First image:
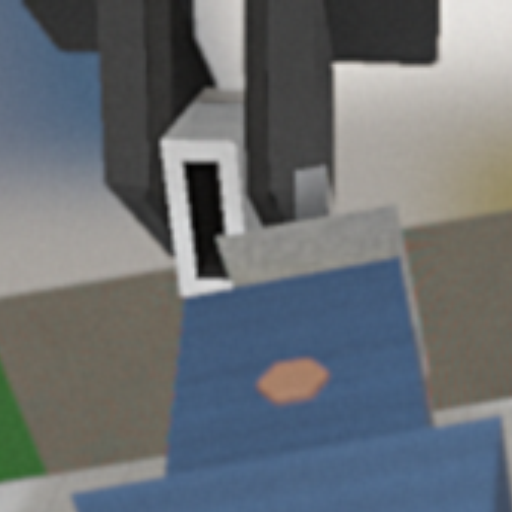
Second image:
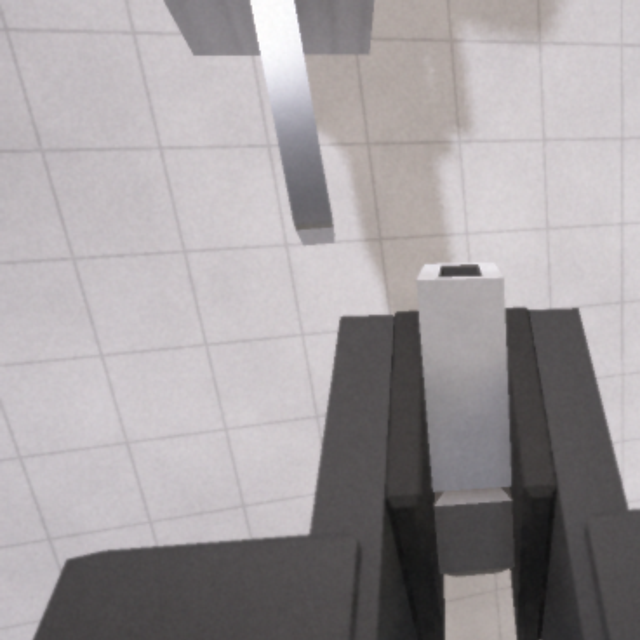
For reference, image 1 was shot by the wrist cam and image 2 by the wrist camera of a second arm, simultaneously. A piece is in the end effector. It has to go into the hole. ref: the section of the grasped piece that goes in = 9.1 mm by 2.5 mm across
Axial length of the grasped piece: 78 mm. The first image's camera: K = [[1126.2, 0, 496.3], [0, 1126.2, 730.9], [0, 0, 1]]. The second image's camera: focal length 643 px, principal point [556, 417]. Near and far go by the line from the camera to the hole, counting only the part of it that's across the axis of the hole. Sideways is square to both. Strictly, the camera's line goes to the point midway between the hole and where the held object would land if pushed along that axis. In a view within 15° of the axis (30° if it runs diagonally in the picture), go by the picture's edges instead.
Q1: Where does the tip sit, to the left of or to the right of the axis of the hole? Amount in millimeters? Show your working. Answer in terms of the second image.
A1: Tip at [317, 237], hole at [460, 270]
Gap along the axis ≈ 2.7 mm
Pushed straight in, it lands at [321, 275]
Its miss has a component of 138.1 px to the left
Scale that way ≈ 13.57 px/mm
Offset = 138.1 / 13.57 = 10.2 mm
So: 10.2 mm left

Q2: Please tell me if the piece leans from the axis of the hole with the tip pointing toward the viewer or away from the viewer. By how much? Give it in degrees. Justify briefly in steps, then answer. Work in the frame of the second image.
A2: If it were straight, the piece would be seen about 88° from end-on
It's seen about 97° from end-on
Its back end leans 97 - 88 = 9° away from the viewer, so its tip points toward the viewer
So: 9° toward

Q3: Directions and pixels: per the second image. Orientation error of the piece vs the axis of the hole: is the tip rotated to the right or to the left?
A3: right

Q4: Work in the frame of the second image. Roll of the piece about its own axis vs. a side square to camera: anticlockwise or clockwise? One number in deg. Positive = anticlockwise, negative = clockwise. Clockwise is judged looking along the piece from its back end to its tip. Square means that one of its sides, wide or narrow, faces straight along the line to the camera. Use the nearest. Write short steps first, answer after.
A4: Across its tip, its midline runs from [300, 238] to [334, 235]
Square to the camera, that would run from [299, 238] to [334, 235]
So it's rolled about 1° clockwise
So: -1

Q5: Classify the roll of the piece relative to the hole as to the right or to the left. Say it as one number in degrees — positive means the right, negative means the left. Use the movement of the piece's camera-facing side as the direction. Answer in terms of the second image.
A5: +10
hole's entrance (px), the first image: [207, 222]
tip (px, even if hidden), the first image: [323, 222]
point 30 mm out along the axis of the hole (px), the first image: [135, 350]
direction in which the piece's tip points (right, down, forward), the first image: [-0.13, -0.74, 0.66]
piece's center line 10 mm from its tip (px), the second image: [290, 90]
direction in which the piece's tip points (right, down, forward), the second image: [0.12, 0.98, 0.18]
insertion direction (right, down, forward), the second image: [0.01, 0.95, 0.31]
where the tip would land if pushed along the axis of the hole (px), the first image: [326, 213]
